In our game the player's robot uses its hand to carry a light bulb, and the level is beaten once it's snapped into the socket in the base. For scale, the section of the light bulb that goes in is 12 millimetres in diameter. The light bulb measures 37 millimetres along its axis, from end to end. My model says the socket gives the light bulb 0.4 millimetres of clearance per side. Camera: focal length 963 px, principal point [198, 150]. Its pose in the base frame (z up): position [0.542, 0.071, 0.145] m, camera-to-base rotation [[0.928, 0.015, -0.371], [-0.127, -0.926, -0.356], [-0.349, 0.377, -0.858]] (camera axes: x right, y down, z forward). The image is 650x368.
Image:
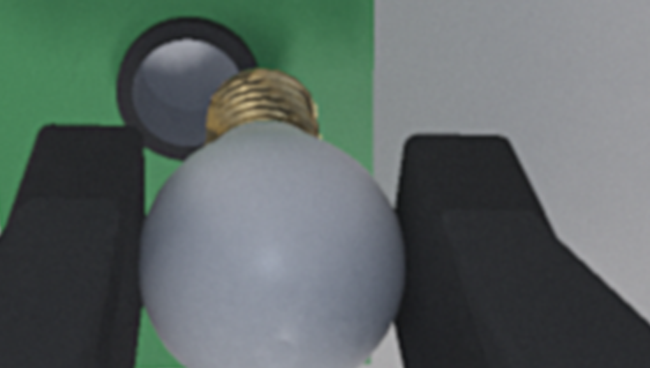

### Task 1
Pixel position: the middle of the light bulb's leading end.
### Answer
[260, 114]
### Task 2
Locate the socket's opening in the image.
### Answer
[188, 94]
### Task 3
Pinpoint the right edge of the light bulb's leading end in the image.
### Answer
[314, 115]
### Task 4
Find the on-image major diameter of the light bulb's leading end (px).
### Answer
106 px
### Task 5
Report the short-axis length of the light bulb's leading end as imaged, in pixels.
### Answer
92 px
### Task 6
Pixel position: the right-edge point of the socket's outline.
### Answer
[243, 95]
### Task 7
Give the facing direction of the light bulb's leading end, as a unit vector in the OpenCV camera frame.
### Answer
[0.02, -0.52, 0.85]
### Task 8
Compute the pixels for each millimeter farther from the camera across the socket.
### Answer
8.3
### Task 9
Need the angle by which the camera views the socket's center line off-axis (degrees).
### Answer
19°
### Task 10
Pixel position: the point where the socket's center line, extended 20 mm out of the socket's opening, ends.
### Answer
[179, 163]
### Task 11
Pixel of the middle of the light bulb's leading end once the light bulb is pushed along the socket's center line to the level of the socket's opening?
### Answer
[259, 95]
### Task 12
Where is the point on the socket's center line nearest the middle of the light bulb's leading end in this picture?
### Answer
[185, 113]
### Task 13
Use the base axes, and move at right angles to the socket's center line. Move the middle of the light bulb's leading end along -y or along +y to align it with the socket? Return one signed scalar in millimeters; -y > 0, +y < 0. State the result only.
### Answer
-1.1
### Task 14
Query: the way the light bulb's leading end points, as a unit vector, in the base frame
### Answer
[-0.30, 0.17, -0.94]
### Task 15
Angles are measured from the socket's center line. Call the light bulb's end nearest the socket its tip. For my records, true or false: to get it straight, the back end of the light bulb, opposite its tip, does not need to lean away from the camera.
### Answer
True
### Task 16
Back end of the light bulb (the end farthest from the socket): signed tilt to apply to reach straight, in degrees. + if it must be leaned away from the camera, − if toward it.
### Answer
-9°
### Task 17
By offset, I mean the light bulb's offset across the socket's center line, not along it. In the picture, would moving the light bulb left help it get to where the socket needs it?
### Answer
Yes
